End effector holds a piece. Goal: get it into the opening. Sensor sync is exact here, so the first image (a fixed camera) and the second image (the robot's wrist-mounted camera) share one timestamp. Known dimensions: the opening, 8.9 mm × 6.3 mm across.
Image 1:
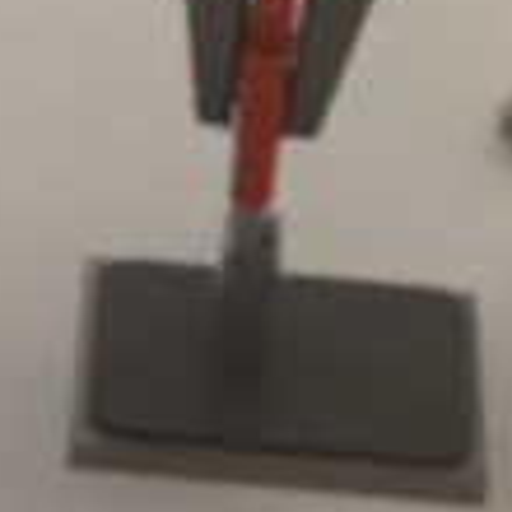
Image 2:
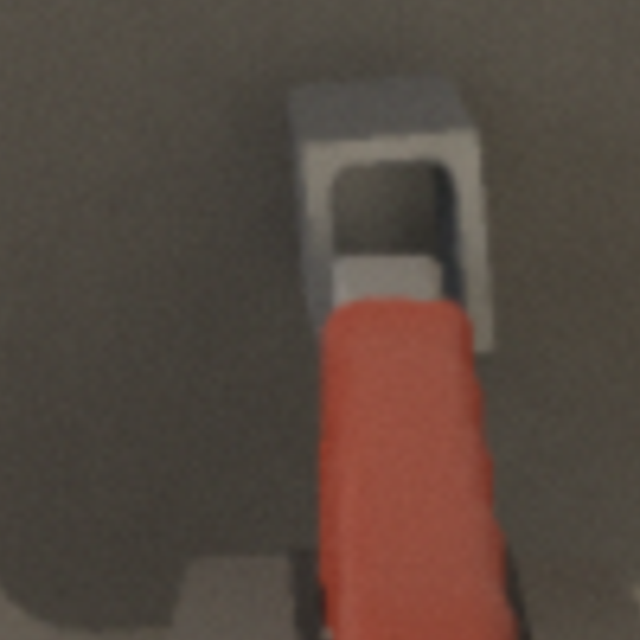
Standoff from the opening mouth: 2.9 mm
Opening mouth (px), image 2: (398,247)
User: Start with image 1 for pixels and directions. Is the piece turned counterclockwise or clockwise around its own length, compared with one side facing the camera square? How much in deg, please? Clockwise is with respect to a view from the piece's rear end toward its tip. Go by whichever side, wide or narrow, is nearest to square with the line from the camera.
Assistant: Unclear from this view: probably between 8° clockwise and 26° counterclockwise. A closer look or another angle would help.
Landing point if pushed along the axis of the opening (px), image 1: (245,246)
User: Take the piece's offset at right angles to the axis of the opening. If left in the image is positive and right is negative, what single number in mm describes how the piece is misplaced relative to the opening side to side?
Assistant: +0.9 mm
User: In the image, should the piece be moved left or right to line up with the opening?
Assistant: Right
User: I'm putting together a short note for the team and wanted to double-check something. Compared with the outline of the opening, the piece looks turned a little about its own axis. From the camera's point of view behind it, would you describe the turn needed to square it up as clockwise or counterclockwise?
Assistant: Counterclockwise
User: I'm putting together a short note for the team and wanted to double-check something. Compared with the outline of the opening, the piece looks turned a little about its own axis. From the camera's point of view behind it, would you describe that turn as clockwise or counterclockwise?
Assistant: Clockwise
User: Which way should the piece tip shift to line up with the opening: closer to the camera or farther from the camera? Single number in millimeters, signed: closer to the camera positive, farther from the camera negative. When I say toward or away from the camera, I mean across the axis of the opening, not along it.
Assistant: -3.7
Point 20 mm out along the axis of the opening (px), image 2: (425,319)
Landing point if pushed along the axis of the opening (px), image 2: (381,316)
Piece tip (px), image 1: (247,233)
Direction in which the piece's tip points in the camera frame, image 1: [0.01, 0.58, 0.81]
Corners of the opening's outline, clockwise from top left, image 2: (332,170), (451,159), (465,325), (346,335)
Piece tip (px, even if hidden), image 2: (384,327)
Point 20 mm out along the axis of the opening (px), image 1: (268,138)
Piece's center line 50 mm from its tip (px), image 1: (270,27)
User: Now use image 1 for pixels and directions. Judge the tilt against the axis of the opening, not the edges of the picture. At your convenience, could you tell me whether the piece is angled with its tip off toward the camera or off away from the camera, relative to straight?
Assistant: Away
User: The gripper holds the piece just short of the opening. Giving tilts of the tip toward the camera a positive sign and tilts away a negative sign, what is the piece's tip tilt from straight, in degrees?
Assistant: -12°
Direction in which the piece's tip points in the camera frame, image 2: [0.03, -0.30, 0.95]
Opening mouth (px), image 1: (253,233)
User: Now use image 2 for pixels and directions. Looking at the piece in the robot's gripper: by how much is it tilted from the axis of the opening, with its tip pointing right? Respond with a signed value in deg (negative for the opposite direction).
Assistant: 1
